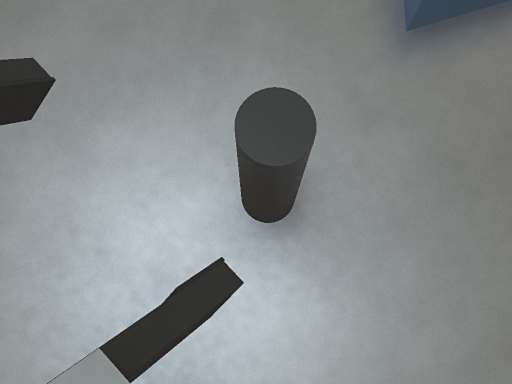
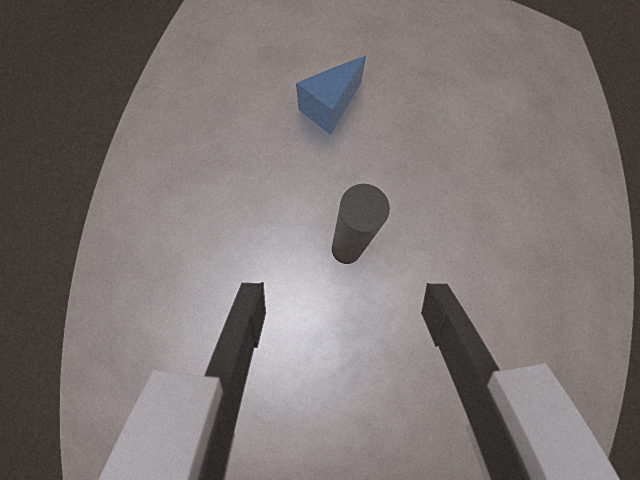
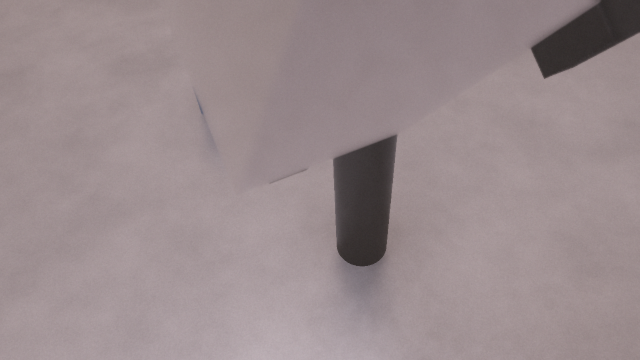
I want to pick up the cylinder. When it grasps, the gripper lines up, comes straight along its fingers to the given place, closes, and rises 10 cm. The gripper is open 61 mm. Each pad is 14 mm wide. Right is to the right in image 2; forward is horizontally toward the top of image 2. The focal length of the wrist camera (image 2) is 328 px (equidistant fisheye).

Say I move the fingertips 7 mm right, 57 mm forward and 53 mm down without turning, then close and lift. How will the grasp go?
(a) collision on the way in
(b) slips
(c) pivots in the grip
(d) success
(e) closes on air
d

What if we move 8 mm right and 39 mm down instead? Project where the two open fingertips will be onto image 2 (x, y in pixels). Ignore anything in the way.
(293, 301) and (414, 300)

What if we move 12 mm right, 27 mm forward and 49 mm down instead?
(303, 251) and (414, 252)
